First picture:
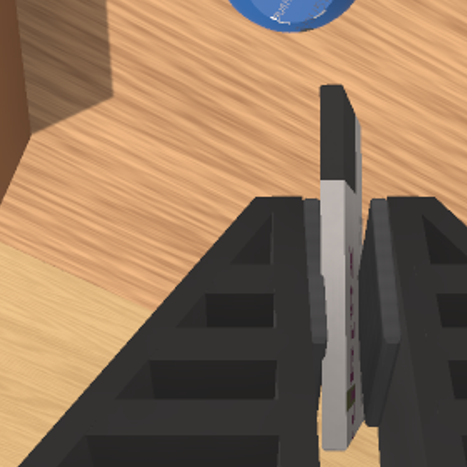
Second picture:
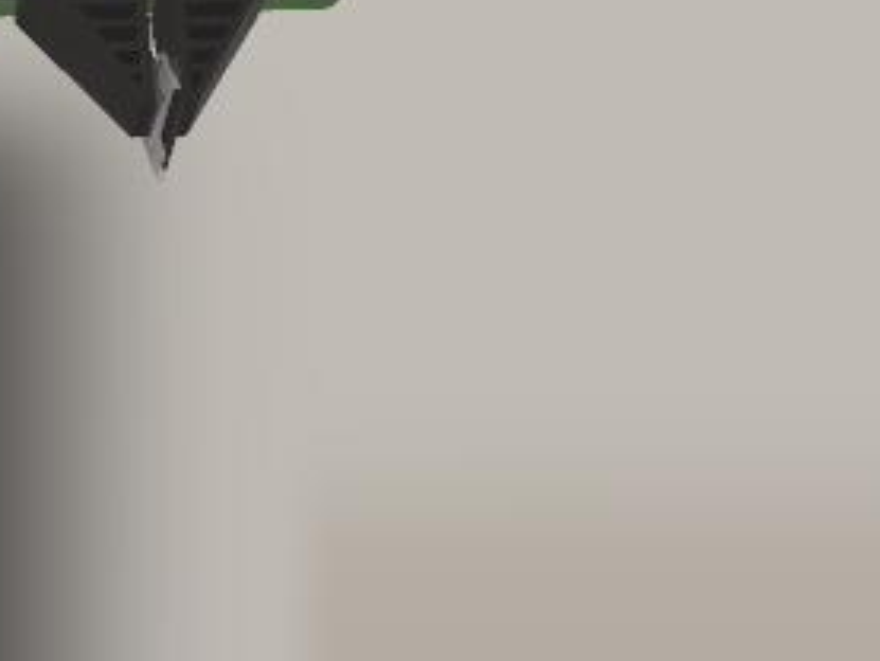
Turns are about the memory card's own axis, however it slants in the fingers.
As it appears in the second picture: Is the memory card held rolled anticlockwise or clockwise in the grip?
clockwise

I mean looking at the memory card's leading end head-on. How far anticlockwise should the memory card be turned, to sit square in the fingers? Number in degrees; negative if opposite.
10

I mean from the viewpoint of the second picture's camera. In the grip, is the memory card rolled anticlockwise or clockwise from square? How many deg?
10 degrees clockwise

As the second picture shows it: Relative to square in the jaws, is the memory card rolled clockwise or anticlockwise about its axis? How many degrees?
10 degrees clockwise
